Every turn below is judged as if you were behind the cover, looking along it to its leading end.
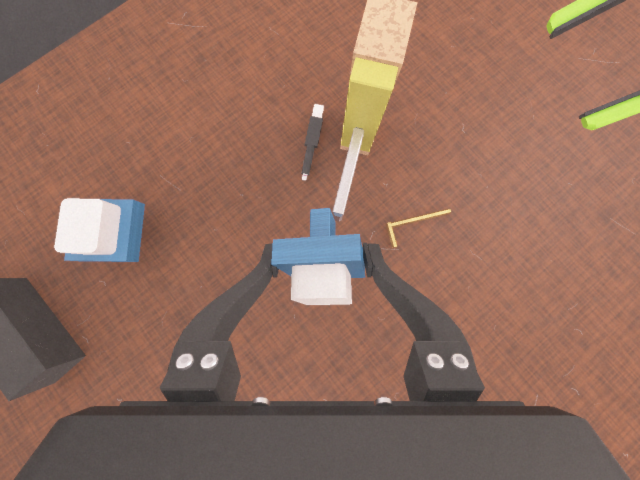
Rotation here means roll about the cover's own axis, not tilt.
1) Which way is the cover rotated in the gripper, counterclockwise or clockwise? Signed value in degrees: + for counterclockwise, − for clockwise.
11.2

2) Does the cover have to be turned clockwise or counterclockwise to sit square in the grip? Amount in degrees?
clockwise, 11.2 deg
